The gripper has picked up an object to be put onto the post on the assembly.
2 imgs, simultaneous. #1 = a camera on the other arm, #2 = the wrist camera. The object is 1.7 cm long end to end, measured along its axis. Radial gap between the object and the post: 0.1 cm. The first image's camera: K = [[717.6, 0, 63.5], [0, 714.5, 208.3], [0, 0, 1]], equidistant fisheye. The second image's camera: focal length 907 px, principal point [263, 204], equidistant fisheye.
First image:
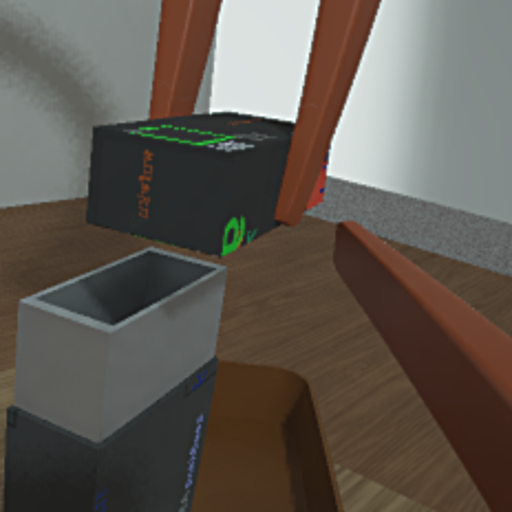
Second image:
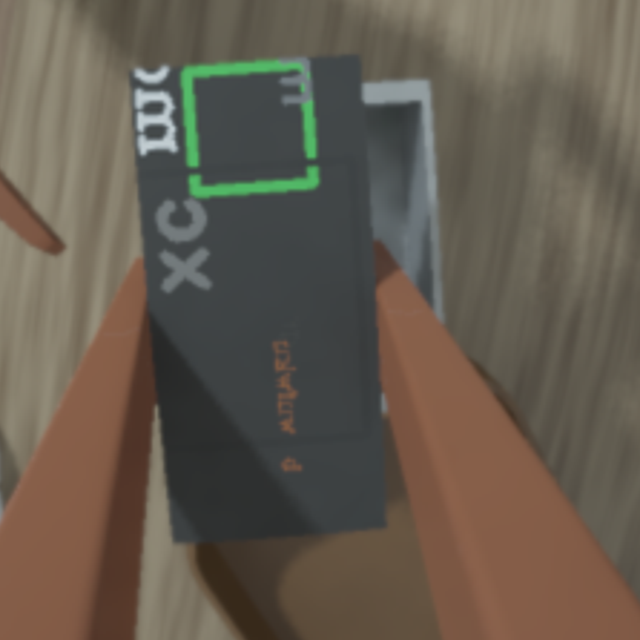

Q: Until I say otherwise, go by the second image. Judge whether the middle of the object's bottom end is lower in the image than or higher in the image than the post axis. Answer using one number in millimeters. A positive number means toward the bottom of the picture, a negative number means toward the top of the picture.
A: 2.2
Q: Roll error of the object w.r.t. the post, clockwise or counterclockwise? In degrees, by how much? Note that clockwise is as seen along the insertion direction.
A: 0°
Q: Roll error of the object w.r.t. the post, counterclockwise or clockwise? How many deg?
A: 0°
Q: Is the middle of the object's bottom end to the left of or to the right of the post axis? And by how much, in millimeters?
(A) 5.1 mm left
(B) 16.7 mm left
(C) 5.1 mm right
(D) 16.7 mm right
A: B
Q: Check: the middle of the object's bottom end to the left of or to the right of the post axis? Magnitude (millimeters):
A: 16.7 mm left
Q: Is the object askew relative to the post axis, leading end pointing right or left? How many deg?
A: 0°
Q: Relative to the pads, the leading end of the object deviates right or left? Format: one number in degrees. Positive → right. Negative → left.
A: 0
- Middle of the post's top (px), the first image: [134, 282]
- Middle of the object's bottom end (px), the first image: [220, 211]
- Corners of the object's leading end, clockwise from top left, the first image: [85, 223], [219, 181], [322, 202], [221, 258]
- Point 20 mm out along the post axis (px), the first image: [143, 189]
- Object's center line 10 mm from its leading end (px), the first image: [226, 160]
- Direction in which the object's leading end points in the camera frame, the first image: [-0.07, 0.97, 0.25]
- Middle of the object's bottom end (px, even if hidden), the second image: [260, 287]
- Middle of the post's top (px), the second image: [371, 251]
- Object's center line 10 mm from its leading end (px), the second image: [262, 301]
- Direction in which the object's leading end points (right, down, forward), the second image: [-0.01, -0.07, 1.00]
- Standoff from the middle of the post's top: 18.8 mm
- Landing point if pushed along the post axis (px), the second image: [259, 267]
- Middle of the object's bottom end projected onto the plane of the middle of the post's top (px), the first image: [208, 302]
